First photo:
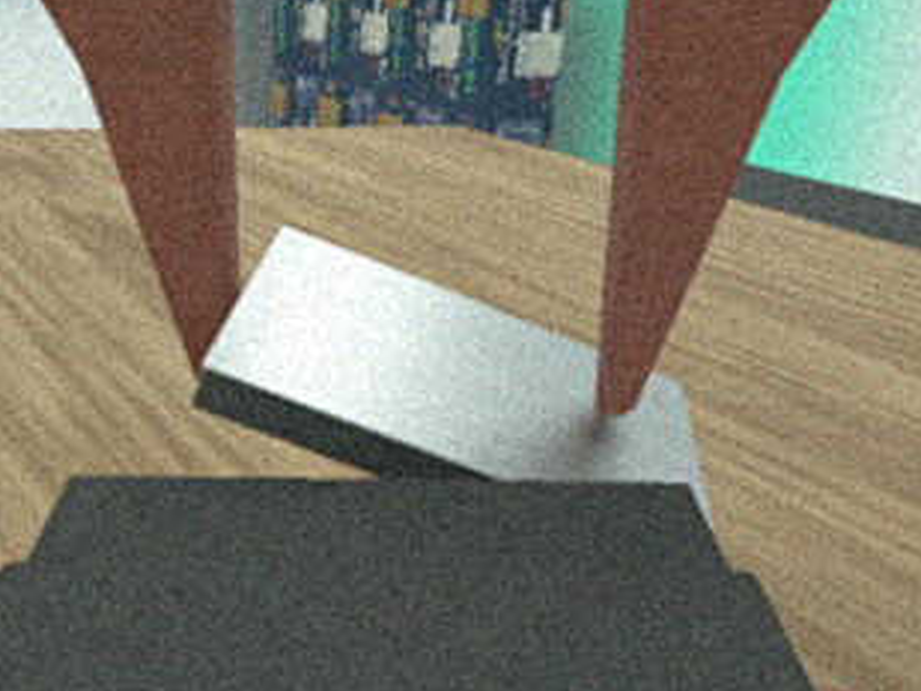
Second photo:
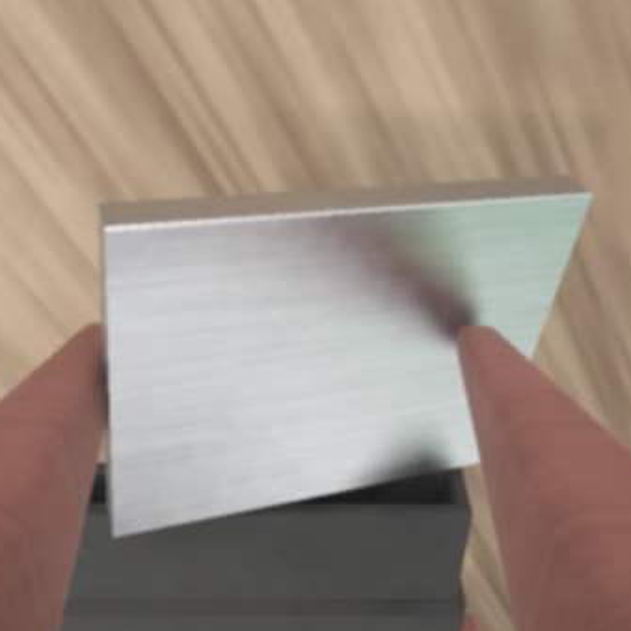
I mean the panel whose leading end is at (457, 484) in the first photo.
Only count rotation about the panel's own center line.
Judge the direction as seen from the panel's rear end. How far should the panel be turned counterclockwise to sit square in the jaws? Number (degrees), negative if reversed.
-19

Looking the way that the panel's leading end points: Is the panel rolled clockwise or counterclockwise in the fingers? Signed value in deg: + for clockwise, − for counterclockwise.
-19
